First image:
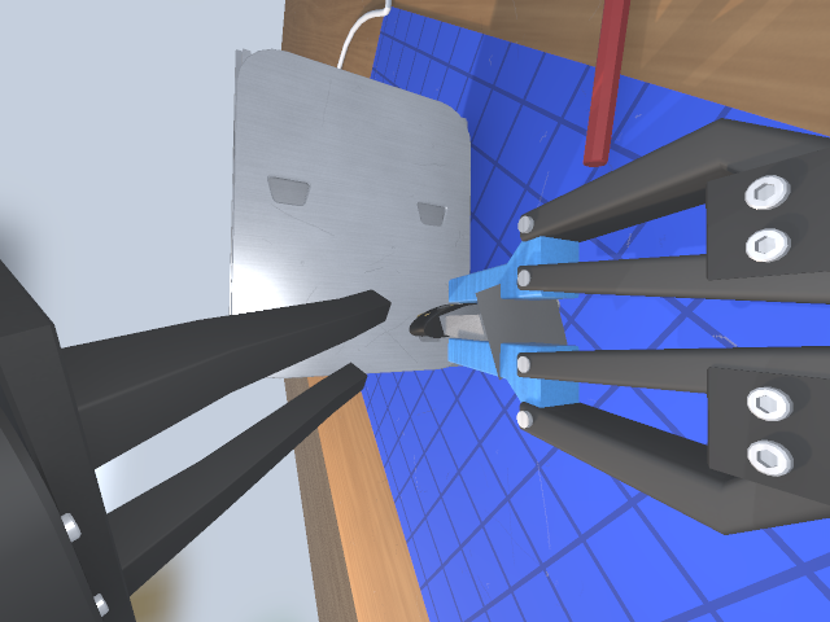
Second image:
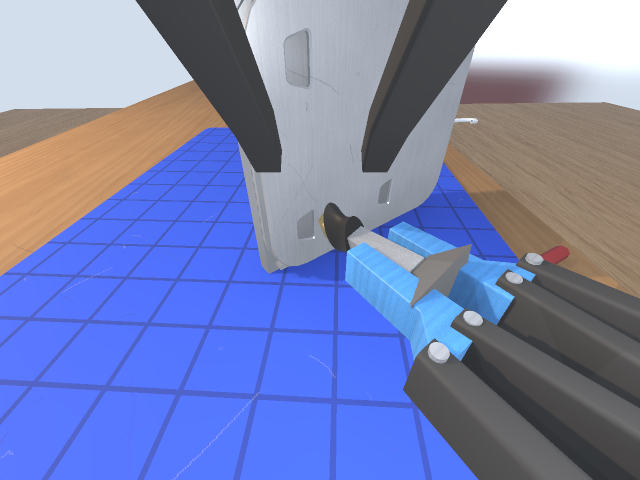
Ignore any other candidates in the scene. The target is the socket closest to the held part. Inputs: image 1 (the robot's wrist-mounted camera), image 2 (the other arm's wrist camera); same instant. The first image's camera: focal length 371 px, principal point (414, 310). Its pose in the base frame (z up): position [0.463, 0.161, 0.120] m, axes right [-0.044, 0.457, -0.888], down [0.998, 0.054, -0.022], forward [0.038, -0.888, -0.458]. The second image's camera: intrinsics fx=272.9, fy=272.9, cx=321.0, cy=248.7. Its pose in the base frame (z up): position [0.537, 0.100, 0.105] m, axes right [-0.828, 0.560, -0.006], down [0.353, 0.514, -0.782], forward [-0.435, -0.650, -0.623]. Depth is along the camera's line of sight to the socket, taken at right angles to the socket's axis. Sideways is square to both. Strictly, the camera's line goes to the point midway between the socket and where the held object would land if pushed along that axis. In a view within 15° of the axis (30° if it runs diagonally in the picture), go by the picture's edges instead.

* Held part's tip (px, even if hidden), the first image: (430, 319)
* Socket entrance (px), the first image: (431, 330)
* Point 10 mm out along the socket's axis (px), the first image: (441, 331)
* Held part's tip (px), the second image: (325, 221)
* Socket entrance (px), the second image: (306, 227)
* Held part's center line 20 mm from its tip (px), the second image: (354, 241)
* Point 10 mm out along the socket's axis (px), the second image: (319, 236)
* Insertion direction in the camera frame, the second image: [-0.62, -0.49, 0.62]
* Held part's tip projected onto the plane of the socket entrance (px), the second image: (315, 214)
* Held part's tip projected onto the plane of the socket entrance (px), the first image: (421, 319)
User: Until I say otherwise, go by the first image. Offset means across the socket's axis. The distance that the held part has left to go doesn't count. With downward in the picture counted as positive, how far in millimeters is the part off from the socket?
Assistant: -5.2 mm
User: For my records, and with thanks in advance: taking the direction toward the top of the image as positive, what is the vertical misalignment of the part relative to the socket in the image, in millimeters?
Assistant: +5.2 mm
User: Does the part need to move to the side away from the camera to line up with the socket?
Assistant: Yes
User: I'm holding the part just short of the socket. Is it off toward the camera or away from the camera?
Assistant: It's off toward the camera.
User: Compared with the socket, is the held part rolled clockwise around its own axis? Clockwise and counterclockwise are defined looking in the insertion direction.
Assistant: No
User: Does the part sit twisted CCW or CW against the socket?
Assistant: It sits twisted 19° CCW.
